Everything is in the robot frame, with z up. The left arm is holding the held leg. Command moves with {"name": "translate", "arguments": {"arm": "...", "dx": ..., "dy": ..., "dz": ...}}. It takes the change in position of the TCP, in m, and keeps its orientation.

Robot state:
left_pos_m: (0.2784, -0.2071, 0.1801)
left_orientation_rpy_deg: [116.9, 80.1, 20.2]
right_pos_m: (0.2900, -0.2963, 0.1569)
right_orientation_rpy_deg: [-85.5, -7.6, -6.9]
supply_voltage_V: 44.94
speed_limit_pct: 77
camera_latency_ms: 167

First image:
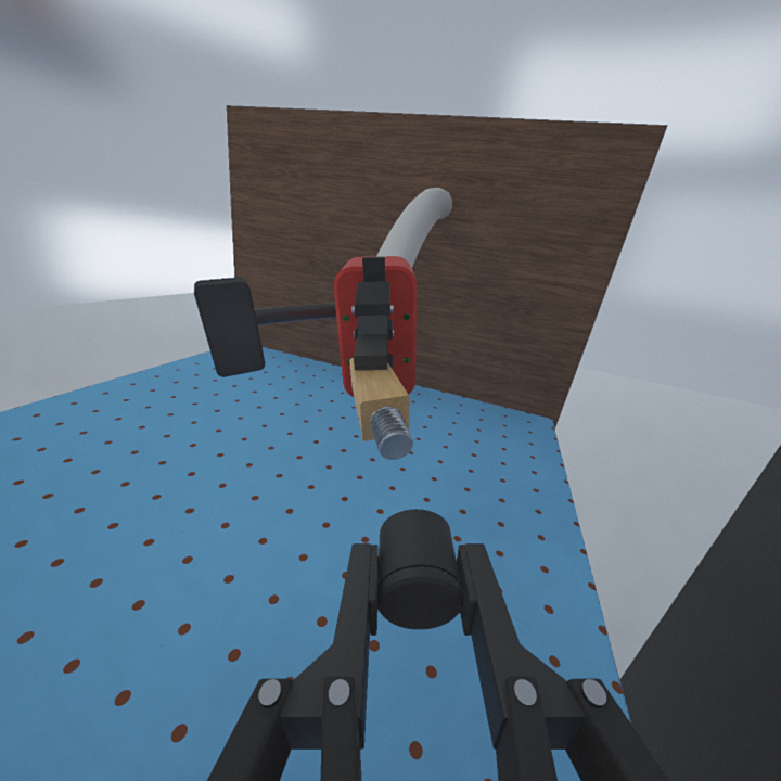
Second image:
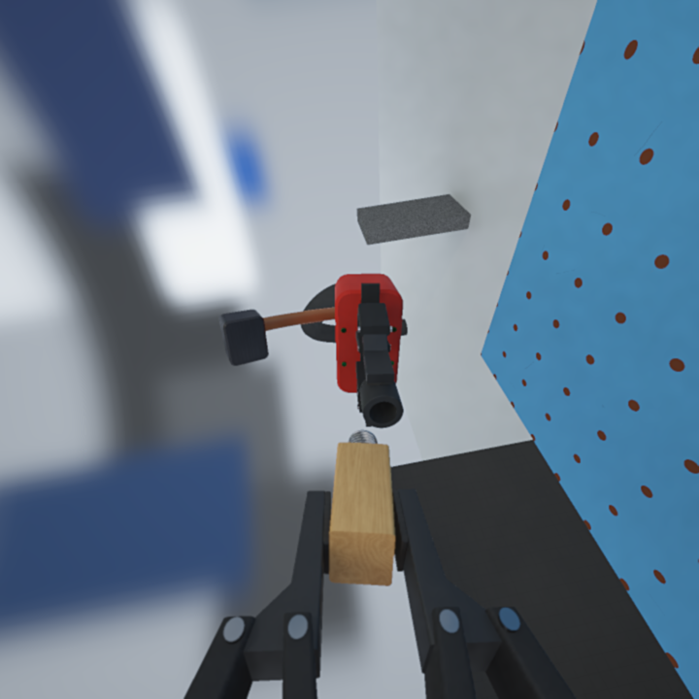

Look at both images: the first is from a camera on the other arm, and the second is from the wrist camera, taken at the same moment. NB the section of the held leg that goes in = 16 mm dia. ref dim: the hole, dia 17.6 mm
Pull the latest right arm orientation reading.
[-85.5, -7.6, -6.9]
